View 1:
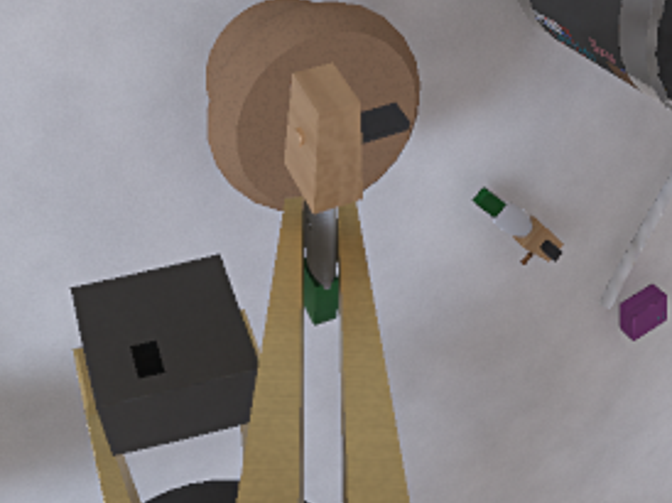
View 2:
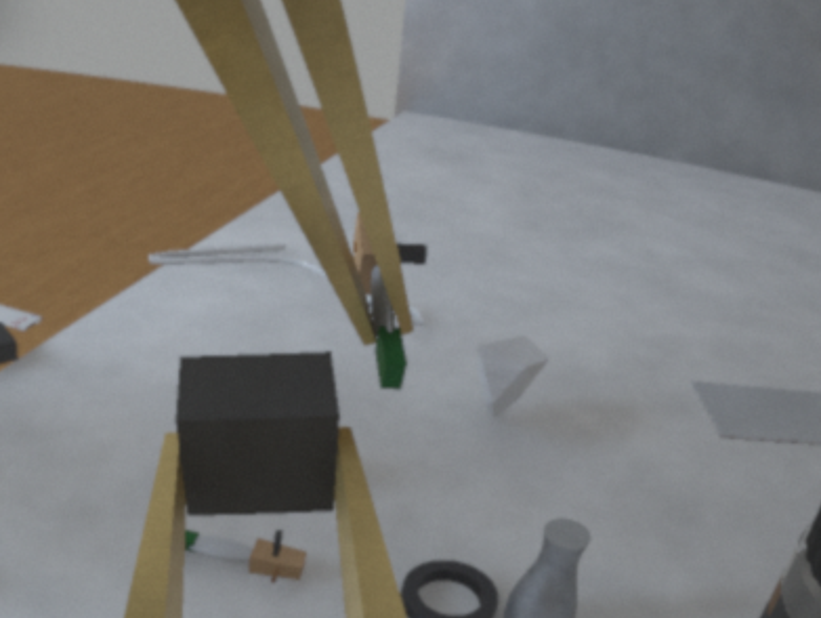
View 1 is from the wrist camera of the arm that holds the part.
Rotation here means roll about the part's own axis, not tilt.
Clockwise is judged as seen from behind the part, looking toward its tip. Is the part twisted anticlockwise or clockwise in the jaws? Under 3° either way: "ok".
anticlockwise
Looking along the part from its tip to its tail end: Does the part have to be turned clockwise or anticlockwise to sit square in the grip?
anticlockwise
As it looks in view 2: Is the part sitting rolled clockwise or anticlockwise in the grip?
clockwise
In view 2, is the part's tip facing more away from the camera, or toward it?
toward
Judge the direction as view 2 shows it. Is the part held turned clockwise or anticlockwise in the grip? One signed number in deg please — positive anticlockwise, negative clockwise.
-23
